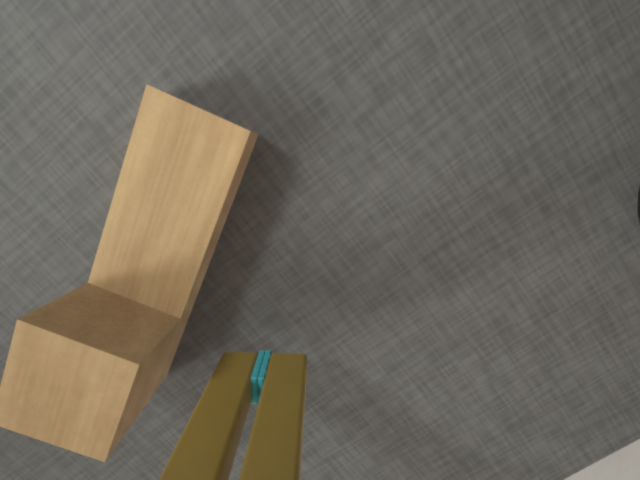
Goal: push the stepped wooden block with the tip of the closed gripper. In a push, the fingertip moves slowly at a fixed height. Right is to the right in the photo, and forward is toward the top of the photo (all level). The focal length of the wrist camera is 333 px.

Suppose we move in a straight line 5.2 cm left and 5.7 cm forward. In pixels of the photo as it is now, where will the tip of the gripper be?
(91, 198)

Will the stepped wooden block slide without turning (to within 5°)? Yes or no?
No
